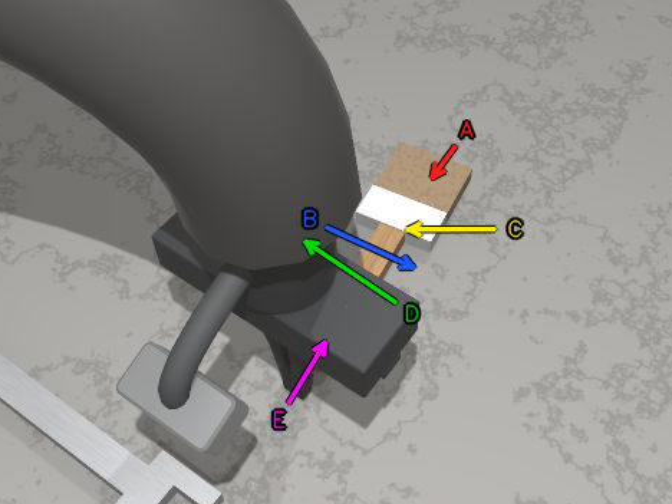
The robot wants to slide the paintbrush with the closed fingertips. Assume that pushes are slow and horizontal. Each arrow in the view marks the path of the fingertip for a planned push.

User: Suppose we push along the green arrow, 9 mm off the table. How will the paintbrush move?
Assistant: It slides, and turns clockwise by about 40° (seen from above).

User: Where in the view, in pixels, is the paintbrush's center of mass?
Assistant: (394, 229)

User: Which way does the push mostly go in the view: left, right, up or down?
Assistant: left

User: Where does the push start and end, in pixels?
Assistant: From (395, 302) to (305, 241)
